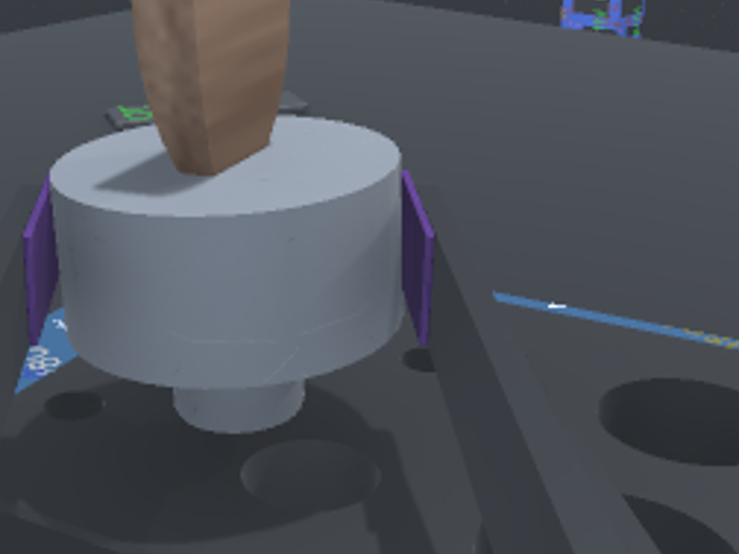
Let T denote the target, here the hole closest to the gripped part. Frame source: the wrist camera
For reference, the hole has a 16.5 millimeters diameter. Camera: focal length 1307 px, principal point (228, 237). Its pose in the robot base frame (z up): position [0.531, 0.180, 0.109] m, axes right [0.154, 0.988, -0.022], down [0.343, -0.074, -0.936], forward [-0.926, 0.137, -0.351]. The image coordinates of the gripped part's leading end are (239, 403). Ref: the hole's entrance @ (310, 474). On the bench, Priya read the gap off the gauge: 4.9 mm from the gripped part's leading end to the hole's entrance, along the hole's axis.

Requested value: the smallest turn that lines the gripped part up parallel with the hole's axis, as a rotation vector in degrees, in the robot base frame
[-2, 1, 0]
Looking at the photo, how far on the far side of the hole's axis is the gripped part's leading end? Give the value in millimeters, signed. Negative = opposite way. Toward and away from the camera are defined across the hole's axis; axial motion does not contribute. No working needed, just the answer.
8.7
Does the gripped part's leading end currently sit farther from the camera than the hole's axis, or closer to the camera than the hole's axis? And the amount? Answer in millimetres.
farther, 8.7 mm
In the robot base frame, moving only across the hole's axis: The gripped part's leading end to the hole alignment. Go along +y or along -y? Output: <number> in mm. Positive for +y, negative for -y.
6.8
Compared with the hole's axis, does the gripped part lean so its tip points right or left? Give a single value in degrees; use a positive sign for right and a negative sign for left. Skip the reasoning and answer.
2
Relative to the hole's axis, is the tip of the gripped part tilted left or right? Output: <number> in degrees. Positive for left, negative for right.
-2
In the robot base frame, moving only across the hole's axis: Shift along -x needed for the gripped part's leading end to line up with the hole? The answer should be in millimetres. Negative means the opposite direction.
-10.1
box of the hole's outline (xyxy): [241, 440, 379, 511]
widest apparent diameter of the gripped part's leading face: 123 px
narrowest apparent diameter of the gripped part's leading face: 56 px
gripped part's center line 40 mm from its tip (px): (219, 88)
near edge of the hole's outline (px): (312, 512)
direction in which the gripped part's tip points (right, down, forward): [0.06, 0.94, 0.34]
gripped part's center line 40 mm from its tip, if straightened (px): (233, 89)
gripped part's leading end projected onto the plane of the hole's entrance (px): (240, 438)
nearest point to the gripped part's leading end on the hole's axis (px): (310, 437)
